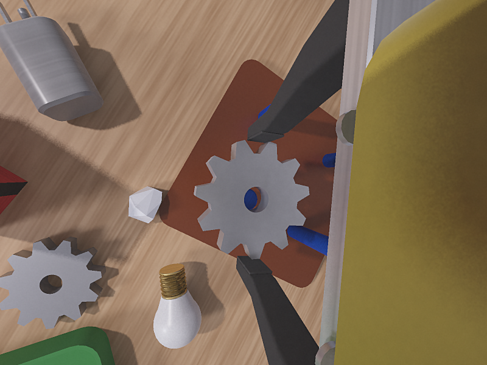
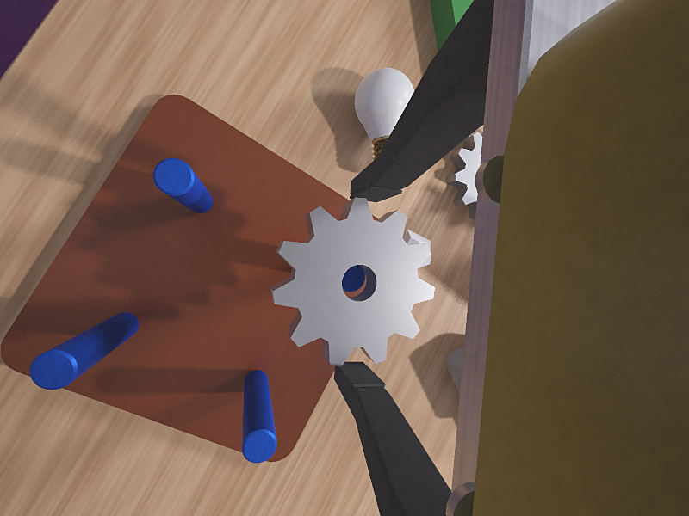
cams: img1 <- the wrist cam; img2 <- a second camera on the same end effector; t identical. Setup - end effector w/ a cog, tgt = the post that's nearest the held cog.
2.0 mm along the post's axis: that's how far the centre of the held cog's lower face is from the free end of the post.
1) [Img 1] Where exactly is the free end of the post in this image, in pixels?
[247, 199]
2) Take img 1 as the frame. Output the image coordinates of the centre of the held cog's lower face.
[249, 197]
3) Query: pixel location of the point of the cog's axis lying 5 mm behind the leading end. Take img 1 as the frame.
[253, 198]
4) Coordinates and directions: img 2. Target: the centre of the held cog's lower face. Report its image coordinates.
[350, 280]
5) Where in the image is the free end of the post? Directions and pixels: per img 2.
[351, 276]
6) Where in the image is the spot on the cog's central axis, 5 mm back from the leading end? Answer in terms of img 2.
[355, 281]
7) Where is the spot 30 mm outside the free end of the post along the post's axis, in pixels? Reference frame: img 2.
[384, 285]
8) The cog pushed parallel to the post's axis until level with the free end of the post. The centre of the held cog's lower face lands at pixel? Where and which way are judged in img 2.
[348, 279]
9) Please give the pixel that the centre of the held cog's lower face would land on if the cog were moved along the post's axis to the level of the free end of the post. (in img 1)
[248, 197]
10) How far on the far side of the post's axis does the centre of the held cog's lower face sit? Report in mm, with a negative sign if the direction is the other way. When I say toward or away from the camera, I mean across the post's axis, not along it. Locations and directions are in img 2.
-0.4
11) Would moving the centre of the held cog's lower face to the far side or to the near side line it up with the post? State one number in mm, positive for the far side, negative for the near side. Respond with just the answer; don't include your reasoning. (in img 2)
0.4
